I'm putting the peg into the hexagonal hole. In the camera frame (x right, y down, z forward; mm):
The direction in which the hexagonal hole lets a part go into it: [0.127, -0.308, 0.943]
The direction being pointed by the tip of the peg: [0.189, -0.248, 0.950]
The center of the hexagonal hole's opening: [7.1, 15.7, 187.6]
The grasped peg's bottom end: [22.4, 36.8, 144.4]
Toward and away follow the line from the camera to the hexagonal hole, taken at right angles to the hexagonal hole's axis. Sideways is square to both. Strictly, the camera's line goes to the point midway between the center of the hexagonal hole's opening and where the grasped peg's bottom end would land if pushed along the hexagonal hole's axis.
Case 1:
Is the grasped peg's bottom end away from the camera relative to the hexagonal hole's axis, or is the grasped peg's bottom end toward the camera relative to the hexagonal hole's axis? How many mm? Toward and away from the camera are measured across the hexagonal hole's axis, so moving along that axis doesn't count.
Away, 5 mm
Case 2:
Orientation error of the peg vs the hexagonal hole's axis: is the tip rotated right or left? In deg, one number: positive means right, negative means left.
4
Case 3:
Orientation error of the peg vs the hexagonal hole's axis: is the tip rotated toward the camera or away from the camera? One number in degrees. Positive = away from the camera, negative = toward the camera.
3
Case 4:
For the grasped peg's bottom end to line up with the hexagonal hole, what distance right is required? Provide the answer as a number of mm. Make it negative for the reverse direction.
-22
